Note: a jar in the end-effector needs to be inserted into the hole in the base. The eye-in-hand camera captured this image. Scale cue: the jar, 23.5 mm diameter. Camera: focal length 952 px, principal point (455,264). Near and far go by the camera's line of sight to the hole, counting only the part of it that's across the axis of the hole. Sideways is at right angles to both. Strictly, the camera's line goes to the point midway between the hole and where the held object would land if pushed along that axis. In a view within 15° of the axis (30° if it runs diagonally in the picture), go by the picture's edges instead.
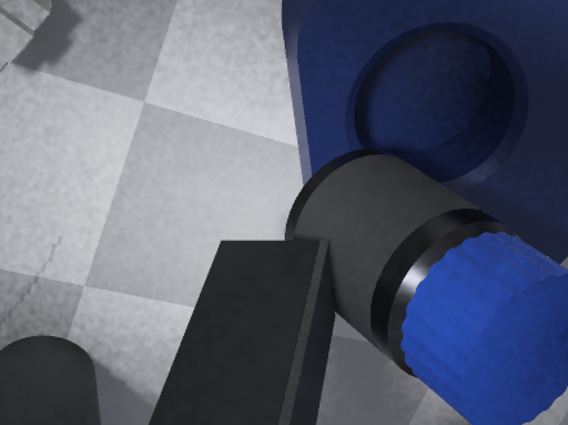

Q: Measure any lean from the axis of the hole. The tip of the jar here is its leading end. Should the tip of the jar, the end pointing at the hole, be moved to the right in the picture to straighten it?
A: Yes
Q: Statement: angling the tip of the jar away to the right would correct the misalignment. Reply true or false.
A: true
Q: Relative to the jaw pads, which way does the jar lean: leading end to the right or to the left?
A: left
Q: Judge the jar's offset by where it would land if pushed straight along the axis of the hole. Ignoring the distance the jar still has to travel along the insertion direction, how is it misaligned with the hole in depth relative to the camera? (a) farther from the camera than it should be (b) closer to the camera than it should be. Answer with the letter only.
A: a
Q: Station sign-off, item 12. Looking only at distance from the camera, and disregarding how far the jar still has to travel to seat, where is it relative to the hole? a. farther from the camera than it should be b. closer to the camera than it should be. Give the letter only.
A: a
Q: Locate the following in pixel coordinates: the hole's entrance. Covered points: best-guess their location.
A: (439,115)
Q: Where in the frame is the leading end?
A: (346,217)
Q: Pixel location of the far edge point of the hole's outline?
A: (468,179)
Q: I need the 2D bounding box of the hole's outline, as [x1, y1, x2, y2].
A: [356, 33, 518, 189]
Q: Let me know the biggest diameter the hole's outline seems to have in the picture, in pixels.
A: 169
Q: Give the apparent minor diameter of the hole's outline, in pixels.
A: 147
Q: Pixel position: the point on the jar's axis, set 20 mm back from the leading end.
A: (425,275)
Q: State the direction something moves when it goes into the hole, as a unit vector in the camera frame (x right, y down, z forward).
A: [-0.29, -0.54, 0.79]
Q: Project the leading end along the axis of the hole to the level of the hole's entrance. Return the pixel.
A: (339,199)
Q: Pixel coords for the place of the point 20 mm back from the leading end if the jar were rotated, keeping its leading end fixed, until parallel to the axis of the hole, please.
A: (376,291)
